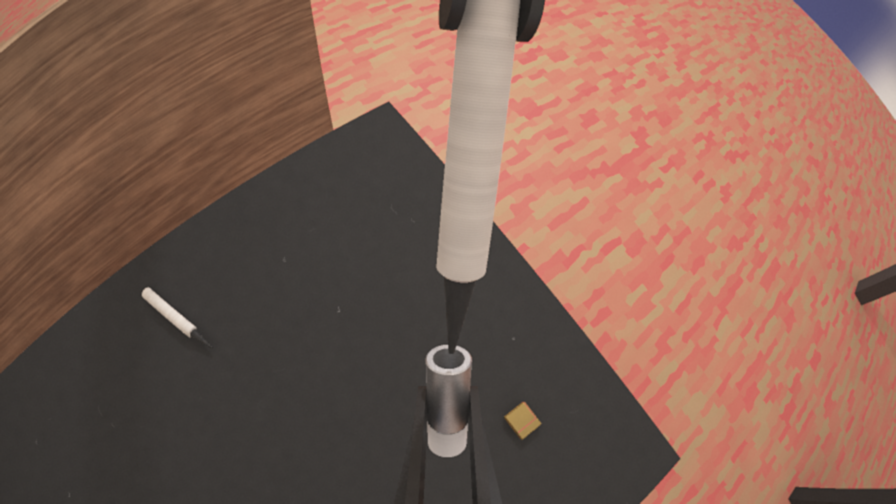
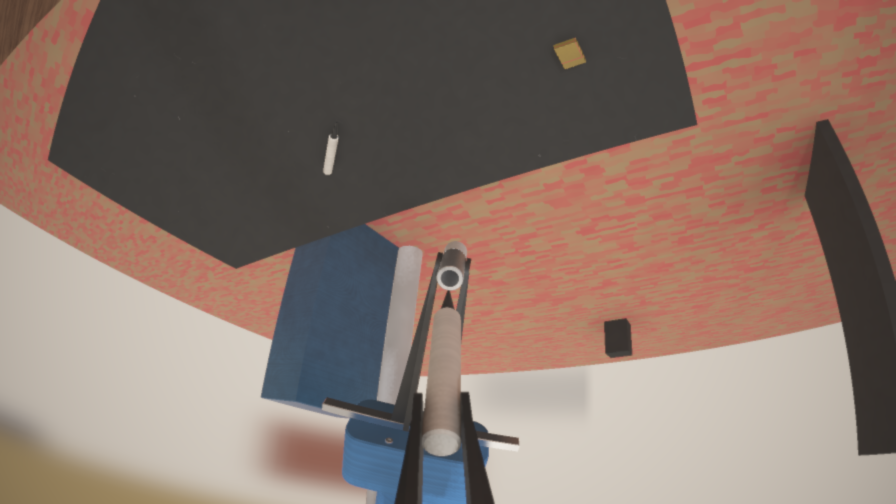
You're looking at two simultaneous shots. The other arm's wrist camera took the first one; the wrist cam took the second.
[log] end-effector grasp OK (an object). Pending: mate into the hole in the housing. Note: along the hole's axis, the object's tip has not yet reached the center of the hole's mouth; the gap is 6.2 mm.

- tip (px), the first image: (451, 352)
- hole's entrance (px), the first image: (448, 358)
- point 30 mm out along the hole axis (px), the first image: (450, 269)
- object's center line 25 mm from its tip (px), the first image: (460, 275)
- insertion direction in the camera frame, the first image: [-0.01, 0.89, 0.45]
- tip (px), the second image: (448, 291)
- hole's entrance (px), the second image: (449, 278)
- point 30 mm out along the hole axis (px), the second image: (443, 305)
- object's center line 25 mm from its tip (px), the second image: (447, 317)
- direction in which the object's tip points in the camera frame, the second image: [0.02, -0.37, 0.93]
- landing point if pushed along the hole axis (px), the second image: (449, 286)
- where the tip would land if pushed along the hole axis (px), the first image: (451, 368)

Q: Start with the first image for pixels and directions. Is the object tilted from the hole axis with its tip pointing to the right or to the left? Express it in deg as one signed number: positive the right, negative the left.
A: -4

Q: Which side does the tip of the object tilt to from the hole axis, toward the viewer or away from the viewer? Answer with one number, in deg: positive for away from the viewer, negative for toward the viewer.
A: 1

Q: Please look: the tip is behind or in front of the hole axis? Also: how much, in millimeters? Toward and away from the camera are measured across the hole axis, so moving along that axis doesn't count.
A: 4 mm in front

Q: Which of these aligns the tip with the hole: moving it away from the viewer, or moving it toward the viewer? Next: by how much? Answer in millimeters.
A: 4 mm away

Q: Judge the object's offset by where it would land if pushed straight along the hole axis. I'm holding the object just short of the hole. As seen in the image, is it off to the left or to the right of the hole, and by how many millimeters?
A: To the right, 1 mm

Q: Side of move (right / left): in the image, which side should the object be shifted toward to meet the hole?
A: Left

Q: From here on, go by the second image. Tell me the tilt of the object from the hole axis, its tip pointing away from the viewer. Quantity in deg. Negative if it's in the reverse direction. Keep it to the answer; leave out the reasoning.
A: -1

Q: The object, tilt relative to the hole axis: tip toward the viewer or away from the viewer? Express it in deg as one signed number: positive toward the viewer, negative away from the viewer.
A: 1
